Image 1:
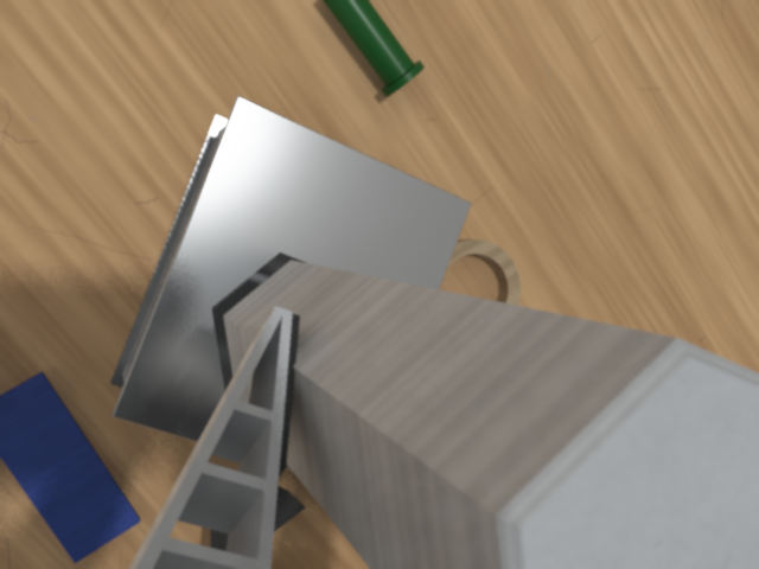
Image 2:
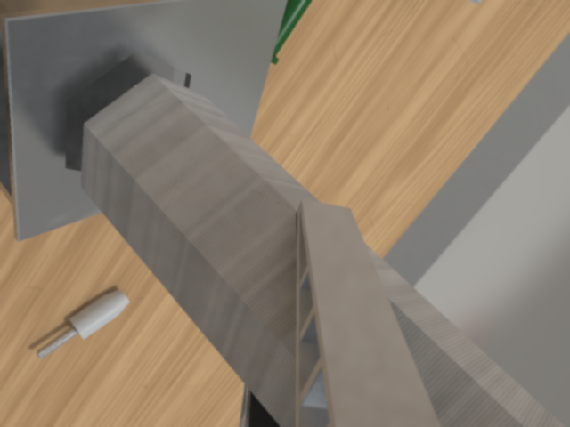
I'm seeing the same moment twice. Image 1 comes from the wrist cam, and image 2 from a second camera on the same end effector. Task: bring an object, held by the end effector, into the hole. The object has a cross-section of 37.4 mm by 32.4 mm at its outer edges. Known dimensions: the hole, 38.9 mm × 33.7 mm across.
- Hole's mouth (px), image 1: [292, 336]
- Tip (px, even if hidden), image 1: [301, 343]
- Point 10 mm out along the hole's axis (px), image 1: [303, 343]
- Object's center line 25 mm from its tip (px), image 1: [333, 361]
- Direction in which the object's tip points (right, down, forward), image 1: [-0.34, -0.08, 0.94]
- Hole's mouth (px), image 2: [130, 120]
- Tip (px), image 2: [140, 136]
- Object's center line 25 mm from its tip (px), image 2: [201, 199]
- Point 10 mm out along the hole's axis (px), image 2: [152, 143]
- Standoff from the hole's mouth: 5.5 mm
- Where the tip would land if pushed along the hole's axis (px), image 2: [128, 123]
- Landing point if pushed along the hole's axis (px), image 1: [296, 339]
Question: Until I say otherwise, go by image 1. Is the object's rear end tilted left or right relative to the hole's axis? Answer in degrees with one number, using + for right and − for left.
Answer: 0.6
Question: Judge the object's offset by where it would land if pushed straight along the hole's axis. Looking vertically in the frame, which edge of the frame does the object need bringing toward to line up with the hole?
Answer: The top edge
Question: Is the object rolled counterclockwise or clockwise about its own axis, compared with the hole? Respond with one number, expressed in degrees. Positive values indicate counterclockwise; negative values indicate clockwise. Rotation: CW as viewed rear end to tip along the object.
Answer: 0.0
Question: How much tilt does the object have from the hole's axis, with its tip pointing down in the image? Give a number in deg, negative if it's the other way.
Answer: 0.3
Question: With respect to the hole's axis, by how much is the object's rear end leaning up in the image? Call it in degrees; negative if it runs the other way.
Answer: 0.3
